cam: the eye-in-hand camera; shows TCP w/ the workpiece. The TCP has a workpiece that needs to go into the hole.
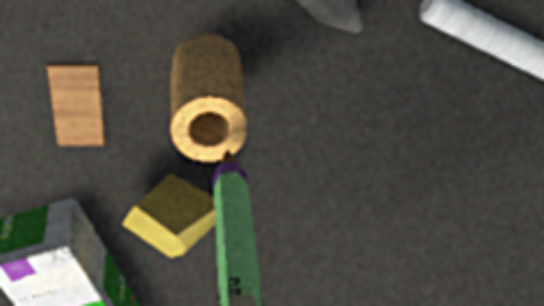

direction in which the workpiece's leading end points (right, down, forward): [-0.01, -0.60, 0.80]
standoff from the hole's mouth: 4 mm
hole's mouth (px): (209, 130)
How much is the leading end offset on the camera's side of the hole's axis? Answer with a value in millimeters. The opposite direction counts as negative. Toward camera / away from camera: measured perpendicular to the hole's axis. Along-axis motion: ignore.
-6
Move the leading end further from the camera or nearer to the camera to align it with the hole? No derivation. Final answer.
nearer
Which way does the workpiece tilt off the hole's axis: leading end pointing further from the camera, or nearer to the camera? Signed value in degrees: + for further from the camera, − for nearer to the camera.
11
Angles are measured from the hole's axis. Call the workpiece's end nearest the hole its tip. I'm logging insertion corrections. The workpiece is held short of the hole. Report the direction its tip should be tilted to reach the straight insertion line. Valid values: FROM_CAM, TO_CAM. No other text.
TO_CAM
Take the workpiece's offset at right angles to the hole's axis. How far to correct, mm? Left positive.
5 mm
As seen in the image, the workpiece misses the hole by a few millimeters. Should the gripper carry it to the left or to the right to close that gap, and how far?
To the left, 5 mm
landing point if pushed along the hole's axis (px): (226, 143)
